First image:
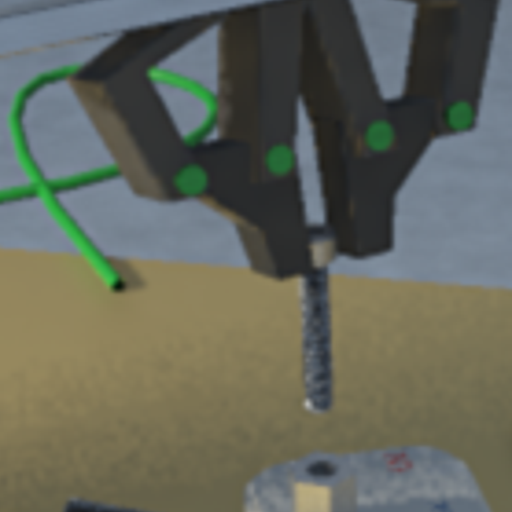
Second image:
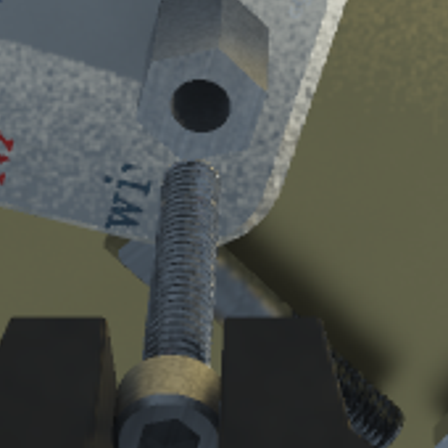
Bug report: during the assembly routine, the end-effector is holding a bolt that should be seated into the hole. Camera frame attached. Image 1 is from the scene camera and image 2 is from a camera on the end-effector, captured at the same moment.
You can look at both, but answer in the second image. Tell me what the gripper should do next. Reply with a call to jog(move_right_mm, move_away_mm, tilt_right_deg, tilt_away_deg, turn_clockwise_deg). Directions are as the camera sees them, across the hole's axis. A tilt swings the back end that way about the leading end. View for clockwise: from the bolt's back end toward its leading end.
jog(0.0, -0.1, -1, 0, 0)
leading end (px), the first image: (320, 406)
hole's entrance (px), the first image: (322, 469)
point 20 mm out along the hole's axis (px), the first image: (318, 368)
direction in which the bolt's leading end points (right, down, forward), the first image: [0.05, 0.88, 0.47]
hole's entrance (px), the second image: (200, 106)
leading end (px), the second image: (191, 182)
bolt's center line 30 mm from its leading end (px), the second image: (171, 412)
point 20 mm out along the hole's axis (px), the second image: (186, 230)
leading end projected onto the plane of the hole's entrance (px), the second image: (200, 107)
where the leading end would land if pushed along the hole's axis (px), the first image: (322, 469)
